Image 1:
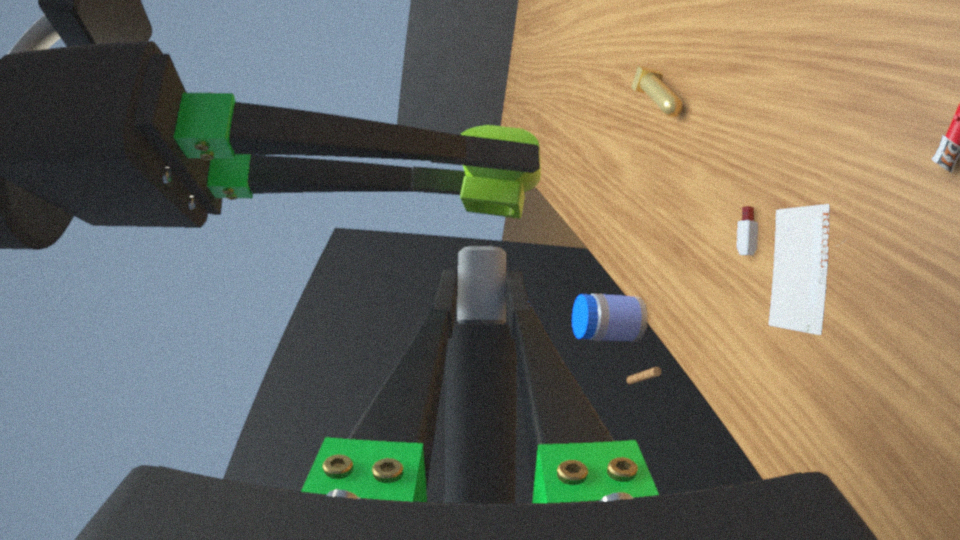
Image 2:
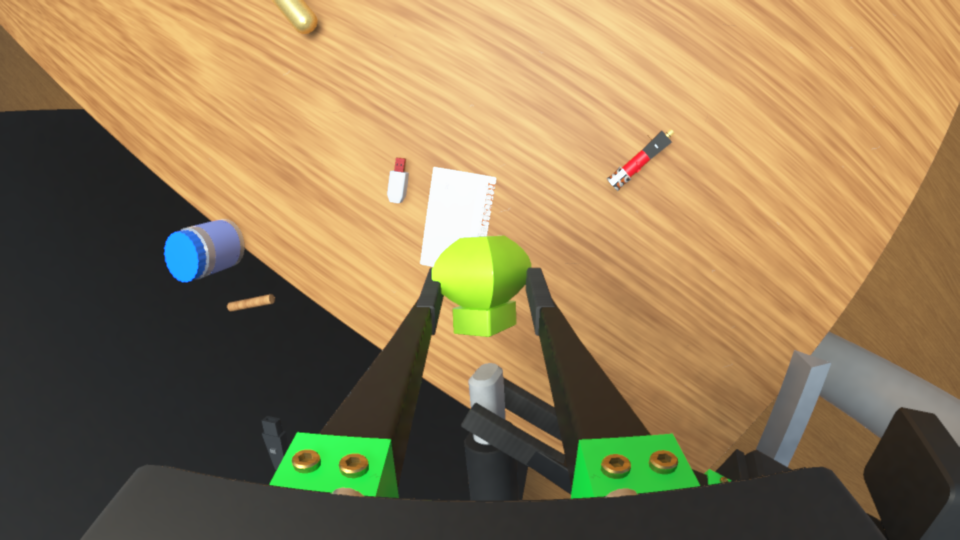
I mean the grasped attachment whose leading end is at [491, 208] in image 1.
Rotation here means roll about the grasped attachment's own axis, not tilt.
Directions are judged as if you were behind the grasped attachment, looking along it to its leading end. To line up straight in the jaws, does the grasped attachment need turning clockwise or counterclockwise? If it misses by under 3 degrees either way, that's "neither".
Counterclockwise
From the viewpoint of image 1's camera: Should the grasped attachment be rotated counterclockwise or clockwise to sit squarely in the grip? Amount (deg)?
28 degrees clockwise
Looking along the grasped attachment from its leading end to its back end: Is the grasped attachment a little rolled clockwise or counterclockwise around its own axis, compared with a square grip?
Counterclockwise
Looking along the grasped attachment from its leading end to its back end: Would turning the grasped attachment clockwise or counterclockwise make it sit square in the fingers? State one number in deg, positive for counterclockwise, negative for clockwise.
-28
